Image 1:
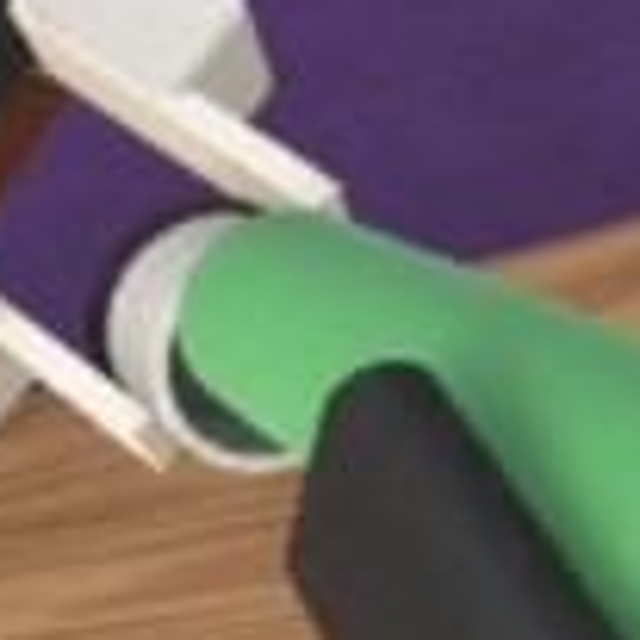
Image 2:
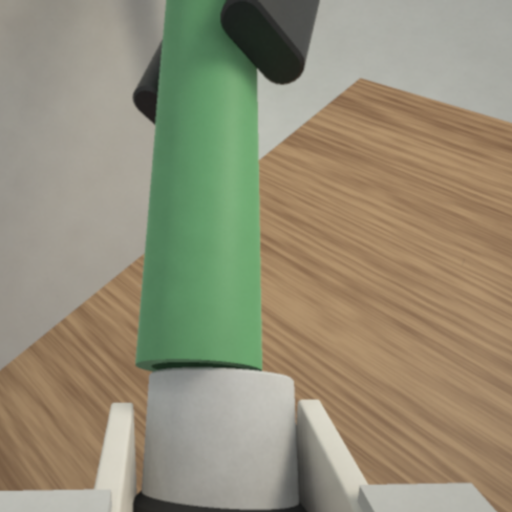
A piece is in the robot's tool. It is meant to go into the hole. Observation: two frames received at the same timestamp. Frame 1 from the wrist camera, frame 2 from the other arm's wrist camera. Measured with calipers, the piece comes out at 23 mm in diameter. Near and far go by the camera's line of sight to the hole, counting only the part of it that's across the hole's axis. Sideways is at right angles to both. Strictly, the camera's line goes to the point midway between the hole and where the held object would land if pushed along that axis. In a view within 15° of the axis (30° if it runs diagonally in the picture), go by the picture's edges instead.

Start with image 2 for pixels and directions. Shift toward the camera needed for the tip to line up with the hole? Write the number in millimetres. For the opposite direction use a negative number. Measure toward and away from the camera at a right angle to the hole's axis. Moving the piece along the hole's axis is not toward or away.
-3.5
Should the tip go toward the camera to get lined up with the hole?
no
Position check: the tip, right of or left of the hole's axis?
left
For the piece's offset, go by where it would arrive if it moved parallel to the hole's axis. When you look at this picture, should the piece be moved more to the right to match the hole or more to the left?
right
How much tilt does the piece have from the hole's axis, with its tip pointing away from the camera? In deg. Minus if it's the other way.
-1
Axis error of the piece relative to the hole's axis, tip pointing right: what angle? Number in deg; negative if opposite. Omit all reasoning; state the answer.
0
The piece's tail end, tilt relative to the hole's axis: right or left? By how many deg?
0°
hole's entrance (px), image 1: (271, 357)
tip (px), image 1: (280, 311)
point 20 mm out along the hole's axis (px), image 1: (336, 397)
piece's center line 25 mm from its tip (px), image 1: (367, 359)
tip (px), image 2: (198, 369)
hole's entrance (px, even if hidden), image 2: (220, 377)
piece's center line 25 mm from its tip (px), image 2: (202, 243)
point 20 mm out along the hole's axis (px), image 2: (221, 276)
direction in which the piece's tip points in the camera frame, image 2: [-0.06, 0.93, -0.36]
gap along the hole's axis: 0.9 mm
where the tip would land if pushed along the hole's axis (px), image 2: (197, 374)
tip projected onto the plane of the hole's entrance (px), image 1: (277, 309)
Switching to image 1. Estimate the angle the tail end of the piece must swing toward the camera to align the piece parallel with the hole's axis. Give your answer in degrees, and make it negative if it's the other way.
0
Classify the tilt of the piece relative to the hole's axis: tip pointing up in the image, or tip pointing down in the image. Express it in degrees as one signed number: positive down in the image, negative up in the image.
0
